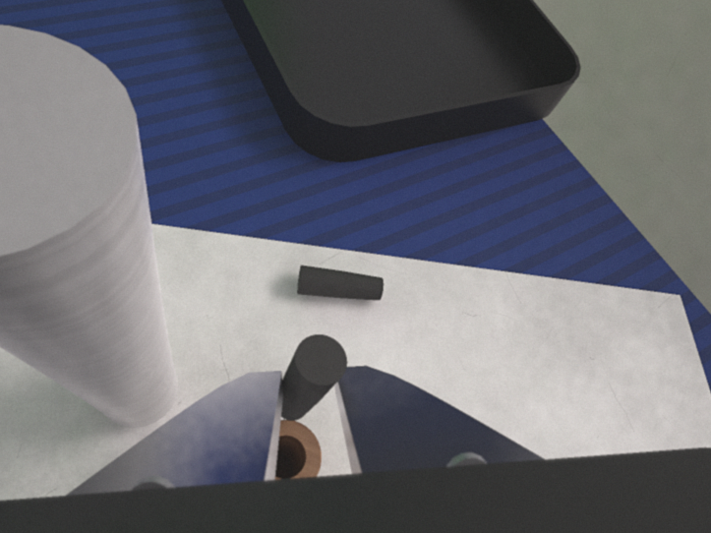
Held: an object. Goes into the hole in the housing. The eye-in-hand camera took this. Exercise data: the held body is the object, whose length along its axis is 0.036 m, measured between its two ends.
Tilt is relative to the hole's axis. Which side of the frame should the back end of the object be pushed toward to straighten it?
Left
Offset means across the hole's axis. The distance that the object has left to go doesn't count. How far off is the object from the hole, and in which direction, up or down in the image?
14.2 mm up
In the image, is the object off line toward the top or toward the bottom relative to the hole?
Toward the top
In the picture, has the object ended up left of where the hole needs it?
No
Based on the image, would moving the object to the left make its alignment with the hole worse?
No
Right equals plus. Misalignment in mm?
0.6 mm
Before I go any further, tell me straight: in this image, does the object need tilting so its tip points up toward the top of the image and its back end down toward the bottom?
Yes
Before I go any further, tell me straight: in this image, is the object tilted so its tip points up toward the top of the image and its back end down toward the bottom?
No
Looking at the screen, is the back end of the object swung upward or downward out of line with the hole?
upward
